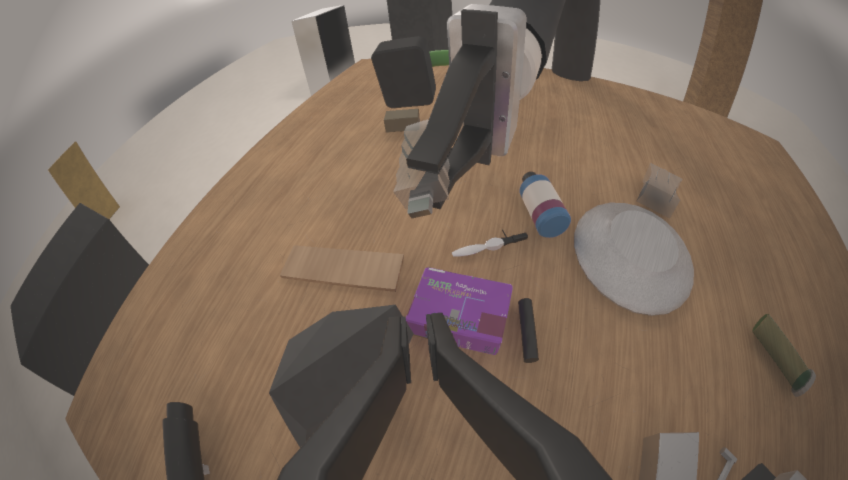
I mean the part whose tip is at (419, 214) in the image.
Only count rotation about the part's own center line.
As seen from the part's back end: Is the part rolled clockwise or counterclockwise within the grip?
clockwise
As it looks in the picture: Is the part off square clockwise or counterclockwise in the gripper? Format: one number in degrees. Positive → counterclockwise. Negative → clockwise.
+18
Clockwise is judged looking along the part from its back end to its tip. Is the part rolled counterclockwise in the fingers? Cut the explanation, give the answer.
no
